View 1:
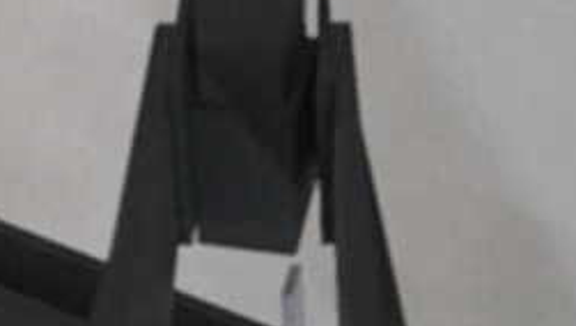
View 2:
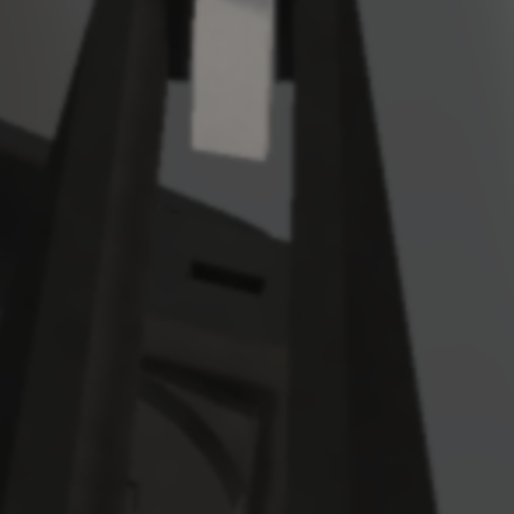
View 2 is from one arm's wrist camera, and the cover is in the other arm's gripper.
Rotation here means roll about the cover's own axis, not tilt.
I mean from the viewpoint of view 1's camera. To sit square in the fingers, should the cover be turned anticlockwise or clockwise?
anticlockwise
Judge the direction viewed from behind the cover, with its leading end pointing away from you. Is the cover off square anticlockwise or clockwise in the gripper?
clockwise
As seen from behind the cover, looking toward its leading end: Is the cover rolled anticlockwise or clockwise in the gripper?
clockwise
